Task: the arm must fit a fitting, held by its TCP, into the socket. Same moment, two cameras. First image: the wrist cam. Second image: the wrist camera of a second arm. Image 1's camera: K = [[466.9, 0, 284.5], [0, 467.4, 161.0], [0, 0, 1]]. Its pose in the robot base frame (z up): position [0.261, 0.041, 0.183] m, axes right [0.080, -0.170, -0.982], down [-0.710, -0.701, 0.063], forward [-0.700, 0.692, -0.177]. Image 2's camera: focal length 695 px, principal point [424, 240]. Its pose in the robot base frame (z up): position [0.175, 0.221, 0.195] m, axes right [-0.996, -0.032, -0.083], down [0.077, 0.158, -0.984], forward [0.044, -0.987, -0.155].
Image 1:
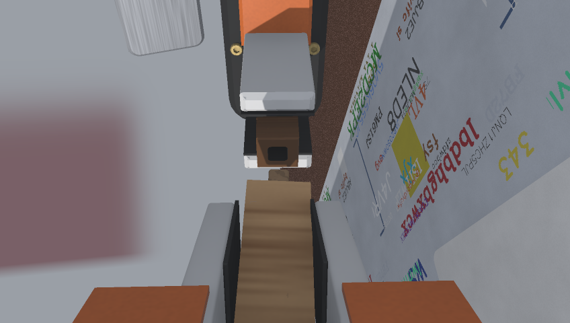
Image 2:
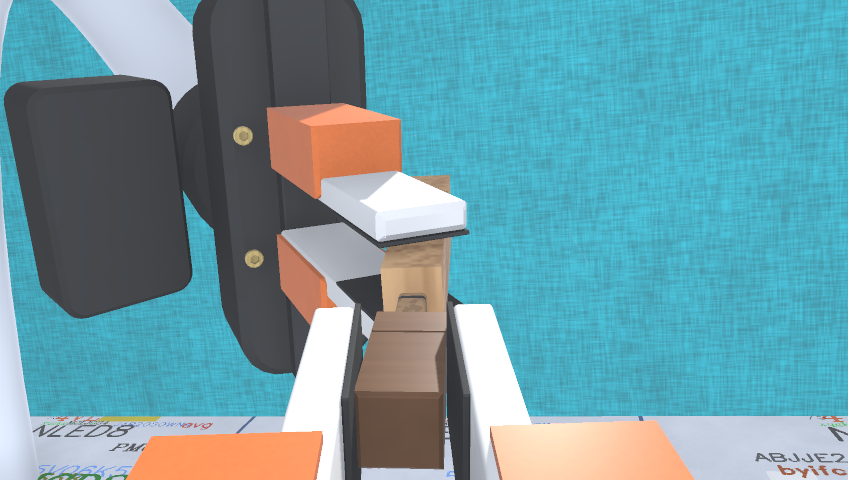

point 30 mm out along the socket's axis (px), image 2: [423, 273]
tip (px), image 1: [278, 175]
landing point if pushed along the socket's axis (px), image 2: [406, 343]
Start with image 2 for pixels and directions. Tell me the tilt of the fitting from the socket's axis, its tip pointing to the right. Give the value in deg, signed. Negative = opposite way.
0
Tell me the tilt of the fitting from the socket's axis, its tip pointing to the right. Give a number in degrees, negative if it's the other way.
0
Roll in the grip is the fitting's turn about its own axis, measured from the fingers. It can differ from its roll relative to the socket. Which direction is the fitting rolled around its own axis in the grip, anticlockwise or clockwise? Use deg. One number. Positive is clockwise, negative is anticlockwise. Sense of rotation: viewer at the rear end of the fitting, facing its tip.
+2
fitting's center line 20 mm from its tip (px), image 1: [276, 249]
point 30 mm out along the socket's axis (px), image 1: [280, 260]
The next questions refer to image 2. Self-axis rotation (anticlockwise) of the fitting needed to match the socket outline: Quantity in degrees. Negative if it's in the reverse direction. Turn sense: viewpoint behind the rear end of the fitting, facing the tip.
+2
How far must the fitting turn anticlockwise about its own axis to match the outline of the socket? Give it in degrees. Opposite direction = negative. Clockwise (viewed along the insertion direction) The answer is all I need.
+2
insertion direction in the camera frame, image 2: [-0.05, 0.30, -0.95]
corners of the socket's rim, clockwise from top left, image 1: [267, 146], [287, 146], [287, 160], [267, 160]
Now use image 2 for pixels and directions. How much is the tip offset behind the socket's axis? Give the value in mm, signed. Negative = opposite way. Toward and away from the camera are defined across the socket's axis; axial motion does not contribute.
+0.2
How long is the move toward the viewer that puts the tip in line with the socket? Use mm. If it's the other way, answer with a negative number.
+0.2
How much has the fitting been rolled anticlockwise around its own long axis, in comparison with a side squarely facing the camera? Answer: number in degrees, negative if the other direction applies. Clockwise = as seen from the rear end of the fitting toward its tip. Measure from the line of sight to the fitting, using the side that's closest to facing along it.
-12
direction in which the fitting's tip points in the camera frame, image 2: [-0.06, 0.34, -0.94]
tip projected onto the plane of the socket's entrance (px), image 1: [278, 151]
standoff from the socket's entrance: 8.0 mm
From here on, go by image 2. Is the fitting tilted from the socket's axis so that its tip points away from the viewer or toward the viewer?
away
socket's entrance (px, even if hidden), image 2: [412, 342]
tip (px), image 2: [410, 321]
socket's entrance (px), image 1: [277, 153]
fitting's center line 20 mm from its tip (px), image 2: [418, 273]
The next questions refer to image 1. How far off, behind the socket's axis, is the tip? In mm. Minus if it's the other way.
-0.9
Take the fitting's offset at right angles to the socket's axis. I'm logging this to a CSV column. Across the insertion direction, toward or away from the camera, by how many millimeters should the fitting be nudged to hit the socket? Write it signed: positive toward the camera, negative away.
-0.9
